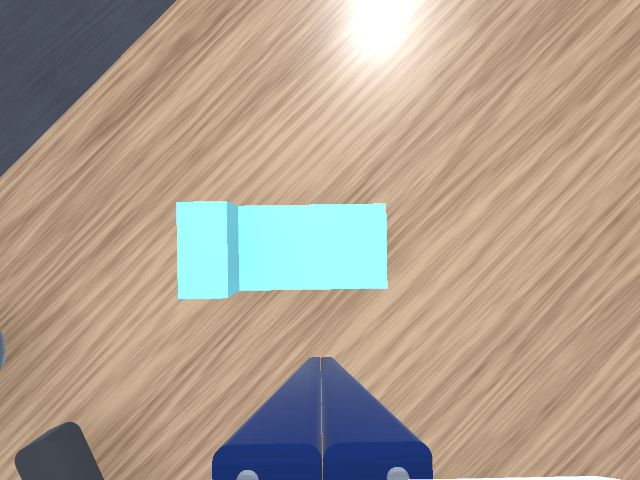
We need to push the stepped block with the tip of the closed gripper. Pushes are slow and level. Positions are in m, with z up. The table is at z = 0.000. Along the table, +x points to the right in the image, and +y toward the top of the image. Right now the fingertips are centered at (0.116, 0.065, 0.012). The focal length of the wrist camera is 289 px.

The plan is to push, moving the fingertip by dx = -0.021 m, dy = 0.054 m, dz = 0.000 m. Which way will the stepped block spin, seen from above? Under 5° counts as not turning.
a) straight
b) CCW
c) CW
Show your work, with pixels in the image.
The push goes from (320, 361) to (282, 262).
In the image, it goes mostly up.
The center of mass is at (276, 247).
The push's line passes through the center of mass.
Pushing up, through the center of mass, slides it with almost no turn.
Answer: a
